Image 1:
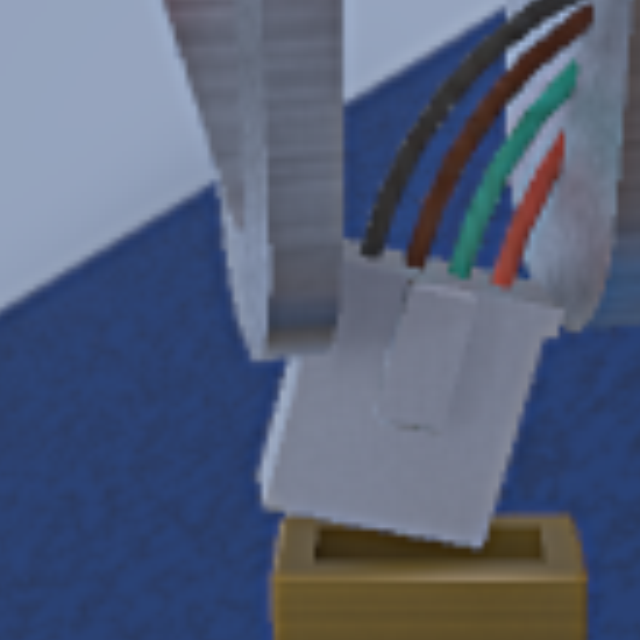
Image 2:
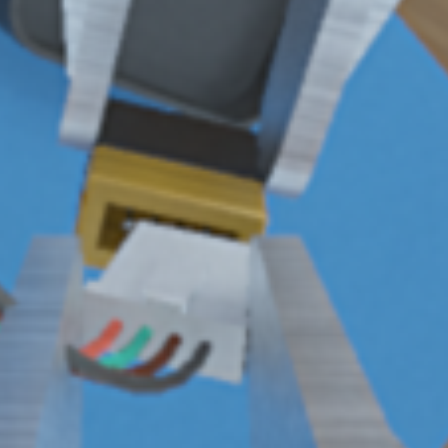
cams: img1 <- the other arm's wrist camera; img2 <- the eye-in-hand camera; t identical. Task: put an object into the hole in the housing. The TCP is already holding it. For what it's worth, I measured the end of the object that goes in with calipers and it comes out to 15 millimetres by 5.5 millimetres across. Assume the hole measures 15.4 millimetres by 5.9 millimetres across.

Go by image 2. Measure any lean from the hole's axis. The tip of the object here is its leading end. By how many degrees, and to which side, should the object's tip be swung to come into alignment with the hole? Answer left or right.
14 degrees, left

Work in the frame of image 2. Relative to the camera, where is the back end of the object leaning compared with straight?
Toward the camera

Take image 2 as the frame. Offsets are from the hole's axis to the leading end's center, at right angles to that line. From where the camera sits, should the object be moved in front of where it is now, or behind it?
in front

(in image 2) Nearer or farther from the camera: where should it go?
nearer

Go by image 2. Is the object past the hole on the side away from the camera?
Yes

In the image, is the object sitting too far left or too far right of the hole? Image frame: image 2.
Right

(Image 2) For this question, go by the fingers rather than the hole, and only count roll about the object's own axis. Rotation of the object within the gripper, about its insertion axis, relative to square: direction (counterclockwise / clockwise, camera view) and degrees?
clockwise, 5°

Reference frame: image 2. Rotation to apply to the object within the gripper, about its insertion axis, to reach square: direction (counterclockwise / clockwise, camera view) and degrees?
counterclockwise, 5°

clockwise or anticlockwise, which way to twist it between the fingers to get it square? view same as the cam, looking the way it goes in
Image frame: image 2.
anticlockwise

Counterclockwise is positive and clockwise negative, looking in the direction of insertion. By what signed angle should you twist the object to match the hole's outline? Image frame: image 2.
-8°

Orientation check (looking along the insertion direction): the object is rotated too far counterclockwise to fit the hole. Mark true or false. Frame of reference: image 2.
True

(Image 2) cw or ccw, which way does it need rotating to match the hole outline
cw
